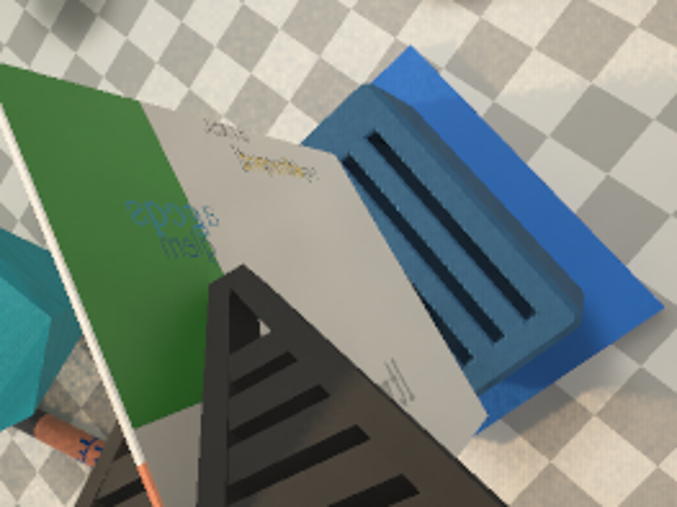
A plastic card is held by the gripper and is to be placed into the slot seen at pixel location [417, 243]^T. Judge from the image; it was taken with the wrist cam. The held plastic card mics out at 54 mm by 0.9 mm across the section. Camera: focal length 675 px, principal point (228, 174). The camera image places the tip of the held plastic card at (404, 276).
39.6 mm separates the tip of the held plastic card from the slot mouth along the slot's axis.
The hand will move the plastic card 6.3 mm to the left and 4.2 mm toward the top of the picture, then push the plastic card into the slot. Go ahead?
No. Twist the plastic card 8.9° anticlockwise, as seen from its tail end. Then make that move, and guide it straight in.
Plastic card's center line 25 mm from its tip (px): (359, 286)
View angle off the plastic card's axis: 15.9°
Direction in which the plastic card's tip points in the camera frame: [0.50, 0.07, 0.86]
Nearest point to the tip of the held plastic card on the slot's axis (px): (370, 253)
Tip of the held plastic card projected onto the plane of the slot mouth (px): (444, 262)
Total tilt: 2.6°
